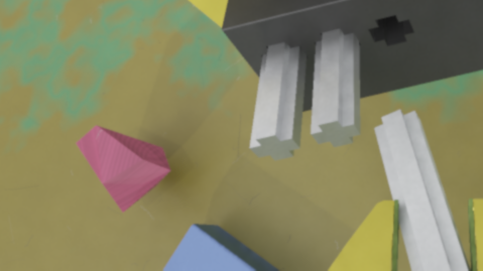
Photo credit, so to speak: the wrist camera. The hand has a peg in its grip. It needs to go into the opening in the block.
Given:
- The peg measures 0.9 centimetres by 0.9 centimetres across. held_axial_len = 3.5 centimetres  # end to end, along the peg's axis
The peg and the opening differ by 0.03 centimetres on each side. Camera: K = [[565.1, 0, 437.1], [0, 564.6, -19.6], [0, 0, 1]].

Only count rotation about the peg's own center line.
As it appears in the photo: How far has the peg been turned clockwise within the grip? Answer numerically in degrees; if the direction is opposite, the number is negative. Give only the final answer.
-15
